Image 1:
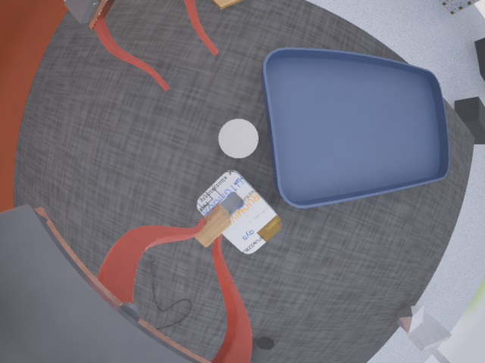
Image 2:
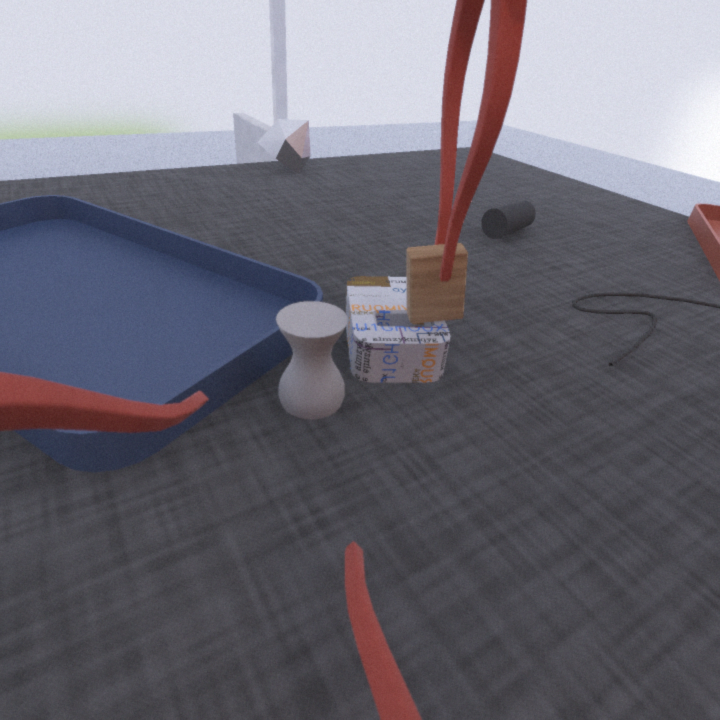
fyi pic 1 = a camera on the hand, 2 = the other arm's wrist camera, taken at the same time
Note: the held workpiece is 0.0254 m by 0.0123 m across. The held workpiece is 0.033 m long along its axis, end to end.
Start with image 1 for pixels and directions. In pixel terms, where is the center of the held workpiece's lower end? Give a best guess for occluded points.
[213, 218]
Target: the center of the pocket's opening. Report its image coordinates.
[227, 207]
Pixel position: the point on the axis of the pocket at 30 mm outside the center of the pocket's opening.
[225, 218]
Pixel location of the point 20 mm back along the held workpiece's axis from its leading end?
[213, 224]
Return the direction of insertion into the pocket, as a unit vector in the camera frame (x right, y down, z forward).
[-0.03, -0.12, 0.99]
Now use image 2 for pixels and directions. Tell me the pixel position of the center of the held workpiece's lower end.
[434, 315]
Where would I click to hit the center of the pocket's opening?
[403, 318]
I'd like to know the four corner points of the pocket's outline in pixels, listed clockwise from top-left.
[374, 310], [427, 311], [433, 325], [377, 325]
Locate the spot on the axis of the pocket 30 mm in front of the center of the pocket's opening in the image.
[411, 260]
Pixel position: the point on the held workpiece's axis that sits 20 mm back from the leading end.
[435, 277]
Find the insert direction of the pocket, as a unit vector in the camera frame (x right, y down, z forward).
[-0.06, 0.82, 0.58]
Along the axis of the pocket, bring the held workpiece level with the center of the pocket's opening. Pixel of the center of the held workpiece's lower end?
[433, 320]
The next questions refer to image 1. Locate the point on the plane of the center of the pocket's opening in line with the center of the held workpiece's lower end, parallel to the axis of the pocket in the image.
[214, 217]
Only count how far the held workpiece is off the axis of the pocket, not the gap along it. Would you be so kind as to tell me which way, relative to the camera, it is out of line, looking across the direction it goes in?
Away from the camera
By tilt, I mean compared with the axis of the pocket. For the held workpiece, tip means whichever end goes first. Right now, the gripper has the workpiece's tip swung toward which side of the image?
Left
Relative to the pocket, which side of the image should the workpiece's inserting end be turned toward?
Right
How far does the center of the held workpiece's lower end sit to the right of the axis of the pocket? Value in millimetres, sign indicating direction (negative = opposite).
-8.8
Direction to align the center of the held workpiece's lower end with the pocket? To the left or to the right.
right
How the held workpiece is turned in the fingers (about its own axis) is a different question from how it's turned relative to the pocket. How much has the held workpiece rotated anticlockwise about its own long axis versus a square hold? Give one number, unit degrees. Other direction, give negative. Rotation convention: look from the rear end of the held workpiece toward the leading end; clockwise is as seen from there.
0
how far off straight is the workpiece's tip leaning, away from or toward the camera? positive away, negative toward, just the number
+6°
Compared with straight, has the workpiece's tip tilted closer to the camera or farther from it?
Farther from the camera.
